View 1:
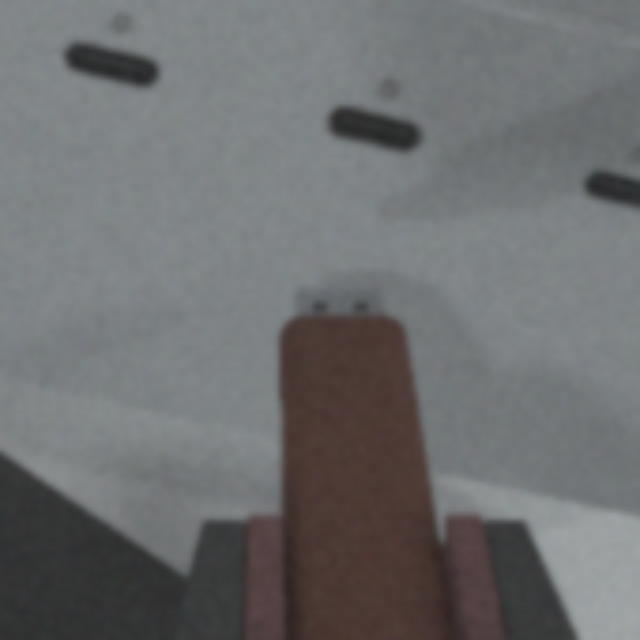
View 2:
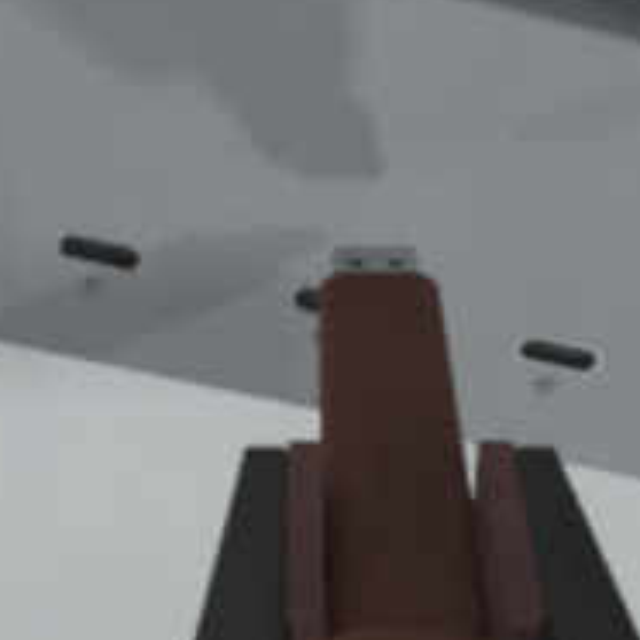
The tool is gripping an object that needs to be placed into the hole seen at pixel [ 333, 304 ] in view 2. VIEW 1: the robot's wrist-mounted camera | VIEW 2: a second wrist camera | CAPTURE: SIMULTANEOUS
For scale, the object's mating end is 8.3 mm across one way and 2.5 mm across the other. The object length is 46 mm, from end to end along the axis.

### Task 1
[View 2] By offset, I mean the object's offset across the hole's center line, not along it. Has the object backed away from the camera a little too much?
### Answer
No
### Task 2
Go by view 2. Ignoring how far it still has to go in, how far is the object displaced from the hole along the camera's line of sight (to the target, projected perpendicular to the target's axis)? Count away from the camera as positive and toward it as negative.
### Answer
-12.3 mm
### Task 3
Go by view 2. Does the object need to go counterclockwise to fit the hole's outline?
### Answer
No
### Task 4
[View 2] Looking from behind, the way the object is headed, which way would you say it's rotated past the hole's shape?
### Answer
Counterclockwise.
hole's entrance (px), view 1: [375, 129]
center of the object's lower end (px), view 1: [338, 297]
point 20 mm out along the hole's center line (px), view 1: [393, 241]
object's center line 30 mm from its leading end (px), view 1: [359, 533]
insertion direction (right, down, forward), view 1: [0.00, -0.41, 0.91]
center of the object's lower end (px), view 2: [374, 254]
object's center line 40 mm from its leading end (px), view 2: [403, 592]
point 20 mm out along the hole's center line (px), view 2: [338, 437]
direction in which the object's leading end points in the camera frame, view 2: [0.00, -0.41, 0.91]
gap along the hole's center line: 9.1 mm
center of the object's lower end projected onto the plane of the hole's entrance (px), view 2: [369, 203]
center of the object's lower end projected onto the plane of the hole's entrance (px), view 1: [333, 245]
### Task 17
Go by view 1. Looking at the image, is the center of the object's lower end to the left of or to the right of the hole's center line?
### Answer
left
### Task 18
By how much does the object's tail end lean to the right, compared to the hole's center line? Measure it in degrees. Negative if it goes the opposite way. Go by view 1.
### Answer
0
